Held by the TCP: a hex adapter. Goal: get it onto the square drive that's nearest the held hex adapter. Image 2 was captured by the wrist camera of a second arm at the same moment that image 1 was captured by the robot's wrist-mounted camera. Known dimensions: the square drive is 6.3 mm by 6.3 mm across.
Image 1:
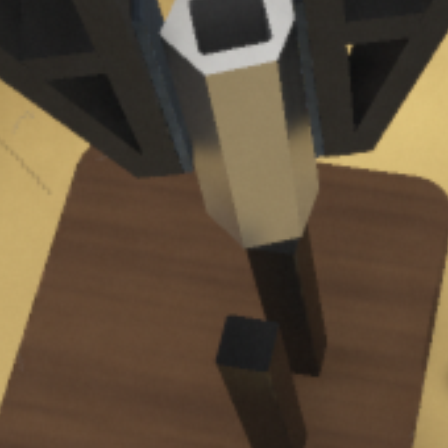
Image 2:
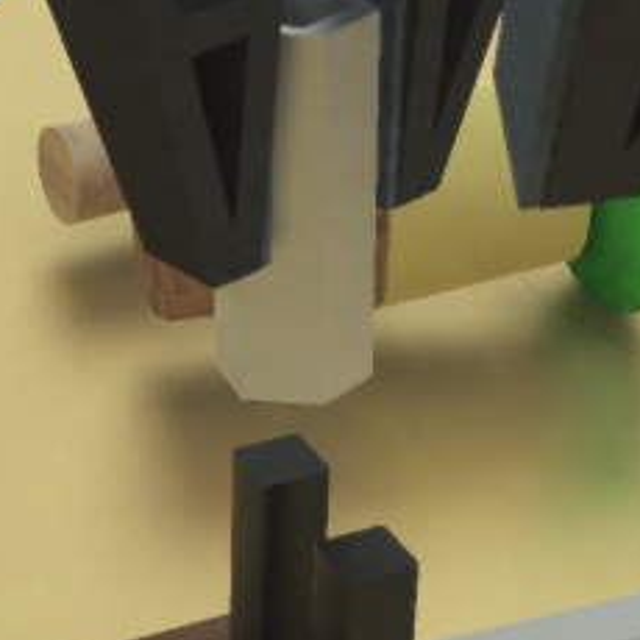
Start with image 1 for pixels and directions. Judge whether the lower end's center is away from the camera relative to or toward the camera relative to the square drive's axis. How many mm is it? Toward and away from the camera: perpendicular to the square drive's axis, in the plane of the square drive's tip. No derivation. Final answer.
Toward, 1.5 mm
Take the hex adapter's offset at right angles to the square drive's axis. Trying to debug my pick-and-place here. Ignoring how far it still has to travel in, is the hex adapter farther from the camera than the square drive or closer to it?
Closer
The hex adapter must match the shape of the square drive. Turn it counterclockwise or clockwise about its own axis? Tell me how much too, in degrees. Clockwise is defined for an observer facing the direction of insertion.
Clockwise, 24°
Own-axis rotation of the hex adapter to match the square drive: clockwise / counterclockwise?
Clockwise
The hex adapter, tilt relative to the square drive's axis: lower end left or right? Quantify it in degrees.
Left, 1°
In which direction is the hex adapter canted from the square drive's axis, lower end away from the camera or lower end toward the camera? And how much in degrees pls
Toward, 3°
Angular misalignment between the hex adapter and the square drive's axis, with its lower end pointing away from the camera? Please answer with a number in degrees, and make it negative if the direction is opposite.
-3
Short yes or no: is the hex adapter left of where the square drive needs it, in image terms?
Yes
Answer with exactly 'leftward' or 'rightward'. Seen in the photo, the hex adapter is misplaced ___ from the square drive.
leftward
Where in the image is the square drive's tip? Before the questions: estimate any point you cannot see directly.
(274, 227)
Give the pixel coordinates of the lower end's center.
(263, 202)
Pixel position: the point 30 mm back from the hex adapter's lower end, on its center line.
(231, 26)
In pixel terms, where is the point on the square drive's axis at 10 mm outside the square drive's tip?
(265, 187)
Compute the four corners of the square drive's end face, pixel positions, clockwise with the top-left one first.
(255, 201), (305, 208), (295, 255), (243, 247)
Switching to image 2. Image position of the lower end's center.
(293, 373)
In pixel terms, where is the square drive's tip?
(281, 459)
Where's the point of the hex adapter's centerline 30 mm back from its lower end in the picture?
(294, 19)
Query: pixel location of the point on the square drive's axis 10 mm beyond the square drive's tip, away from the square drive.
(284, 357)
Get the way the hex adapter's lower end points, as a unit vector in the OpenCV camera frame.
[0.06, 0.83, 0.55]
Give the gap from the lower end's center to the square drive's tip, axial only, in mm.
9.3 mm
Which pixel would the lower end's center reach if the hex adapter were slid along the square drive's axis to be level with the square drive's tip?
(290, 469)
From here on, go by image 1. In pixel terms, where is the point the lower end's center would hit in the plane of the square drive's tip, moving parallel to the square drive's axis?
(272, 239)
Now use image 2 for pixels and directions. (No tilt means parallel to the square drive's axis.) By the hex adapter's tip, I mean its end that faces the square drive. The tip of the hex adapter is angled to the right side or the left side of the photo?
It is angled to the right side.
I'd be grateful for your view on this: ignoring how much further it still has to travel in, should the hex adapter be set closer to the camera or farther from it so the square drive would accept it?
farther
